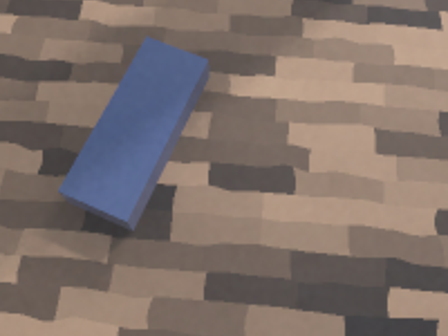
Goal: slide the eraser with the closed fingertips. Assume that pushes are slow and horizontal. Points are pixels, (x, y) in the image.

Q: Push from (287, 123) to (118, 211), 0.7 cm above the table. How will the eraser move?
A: It slides, and turns clockwise by about 15° (seen from above).
